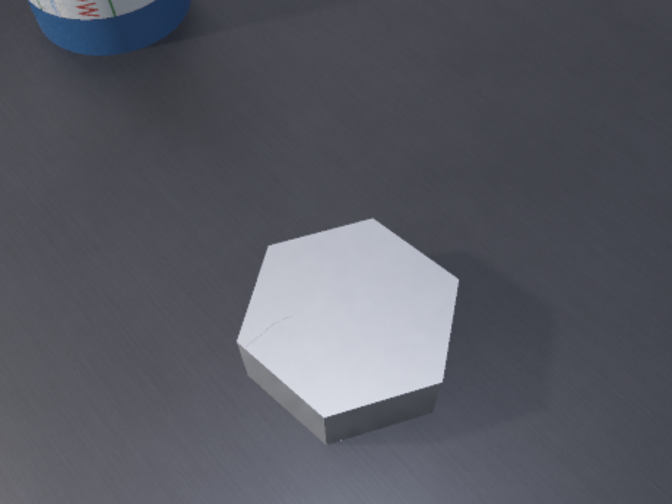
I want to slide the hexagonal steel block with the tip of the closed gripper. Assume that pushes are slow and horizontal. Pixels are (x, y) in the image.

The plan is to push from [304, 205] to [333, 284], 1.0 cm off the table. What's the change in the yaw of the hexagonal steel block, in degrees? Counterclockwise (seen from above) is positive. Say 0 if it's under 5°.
0

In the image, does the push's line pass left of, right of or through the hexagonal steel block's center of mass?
Through it
